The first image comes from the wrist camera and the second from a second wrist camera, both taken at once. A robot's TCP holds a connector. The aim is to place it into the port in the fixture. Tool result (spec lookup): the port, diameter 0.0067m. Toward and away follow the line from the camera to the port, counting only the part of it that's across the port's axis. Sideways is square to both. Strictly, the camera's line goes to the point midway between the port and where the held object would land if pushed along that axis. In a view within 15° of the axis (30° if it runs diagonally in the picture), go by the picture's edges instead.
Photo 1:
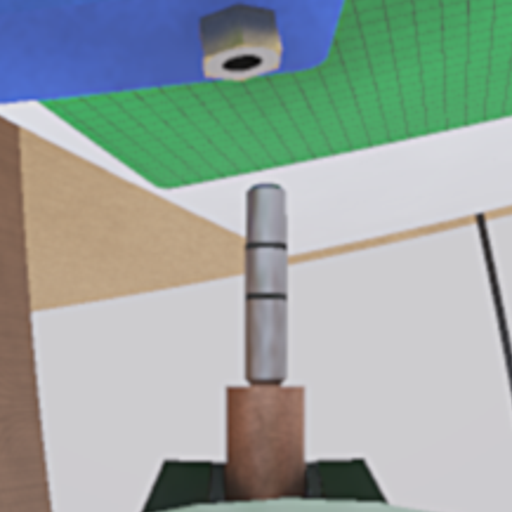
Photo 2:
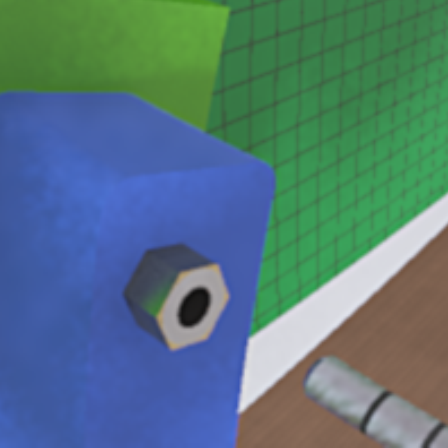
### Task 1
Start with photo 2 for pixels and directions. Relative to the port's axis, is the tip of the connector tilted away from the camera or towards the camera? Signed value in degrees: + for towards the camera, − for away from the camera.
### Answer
7
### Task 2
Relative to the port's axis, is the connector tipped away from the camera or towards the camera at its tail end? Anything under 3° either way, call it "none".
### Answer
Away
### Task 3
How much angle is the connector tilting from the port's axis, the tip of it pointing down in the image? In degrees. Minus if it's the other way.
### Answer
-5
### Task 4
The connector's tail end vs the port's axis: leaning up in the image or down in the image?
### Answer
Down
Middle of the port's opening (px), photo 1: (242, 63)
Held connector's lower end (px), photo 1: (266, 186)
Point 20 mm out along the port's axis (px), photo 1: (260, 182)
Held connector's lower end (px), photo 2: (314, 372)
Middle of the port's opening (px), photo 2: (194, 307)
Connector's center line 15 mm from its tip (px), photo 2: (417, 437)
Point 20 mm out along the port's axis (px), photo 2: (308, 376)
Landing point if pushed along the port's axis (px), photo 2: (196, 302)
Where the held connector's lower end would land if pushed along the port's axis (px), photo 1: (247, 63)
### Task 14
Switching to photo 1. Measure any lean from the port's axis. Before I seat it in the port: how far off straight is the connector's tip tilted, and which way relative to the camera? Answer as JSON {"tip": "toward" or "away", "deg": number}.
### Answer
{"tip": "toward", "deg": 2}
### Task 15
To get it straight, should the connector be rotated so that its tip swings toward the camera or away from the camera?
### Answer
Away from the camera
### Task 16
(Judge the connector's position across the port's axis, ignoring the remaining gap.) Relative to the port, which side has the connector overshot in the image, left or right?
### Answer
Right
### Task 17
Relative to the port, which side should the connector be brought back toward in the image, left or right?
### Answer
Left
